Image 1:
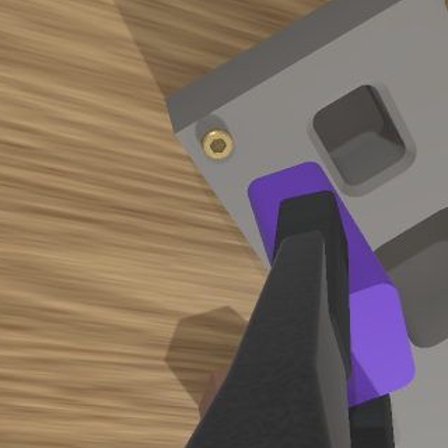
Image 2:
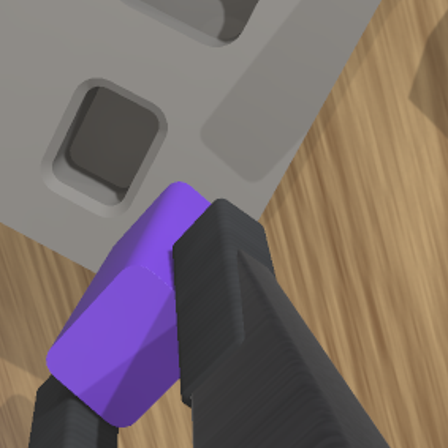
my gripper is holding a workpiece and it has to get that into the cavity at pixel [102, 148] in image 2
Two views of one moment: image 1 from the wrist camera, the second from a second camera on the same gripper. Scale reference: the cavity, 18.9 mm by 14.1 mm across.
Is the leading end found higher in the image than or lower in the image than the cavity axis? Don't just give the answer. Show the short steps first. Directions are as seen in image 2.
Leading end at (172, 244), cavity at (102, 148)
Gap along the axis ≈ 16.3 mm
Pushed straight in, it lands at (184, 215)
Its miss has a component of 63.6 px toward the bottom of the picture
Scale that way ≈ 5.65 px/mm
Offset = 63.6 / 5.65 = 11.3 mm
So: Lower
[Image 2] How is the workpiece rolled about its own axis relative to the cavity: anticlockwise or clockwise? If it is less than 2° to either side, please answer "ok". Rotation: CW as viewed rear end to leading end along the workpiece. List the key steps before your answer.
Across its leading end, its midline runs from (140, 216) to (204, 272)
Matched to the cavity, that would run from (134, 224) to (210, 264)
So it's rolled about 14° clockwise
So: Clockwise
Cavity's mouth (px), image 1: (363, 140)
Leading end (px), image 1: (294, 214)
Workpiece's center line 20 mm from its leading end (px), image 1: (325, 278)
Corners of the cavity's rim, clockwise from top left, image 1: (309, 120), (374, 82), (413, 158), (352, 194)
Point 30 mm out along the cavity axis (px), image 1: (421, 216)
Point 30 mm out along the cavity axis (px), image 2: (59, 192)
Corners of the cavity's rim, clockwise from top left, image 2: (90, 81), (163, 119), (115, 214), (44, 176)
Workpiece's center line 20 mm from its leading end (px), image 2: (152, 292)
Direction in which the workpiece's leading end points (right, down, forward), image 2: [0.18, -0.21, 0.96]
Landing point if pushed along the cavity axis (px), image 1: (273, 172)
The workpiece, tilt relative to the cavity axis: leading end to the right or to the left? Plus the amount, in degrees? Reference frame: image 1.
1° right
